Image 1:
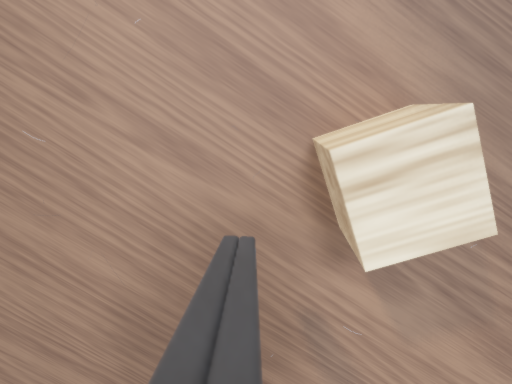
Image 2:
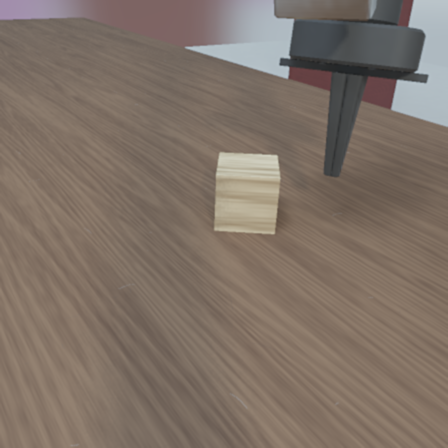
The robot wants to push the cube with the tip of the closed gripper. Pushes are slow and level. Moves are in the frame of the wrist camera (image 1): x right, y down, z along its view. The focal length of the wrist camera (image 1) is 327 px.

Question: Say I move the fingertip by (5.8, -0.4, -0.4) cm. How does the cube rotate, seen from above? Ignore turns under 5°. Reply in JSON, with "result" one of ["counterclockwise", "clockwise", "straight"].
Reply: {"result": "counterclockwise"}
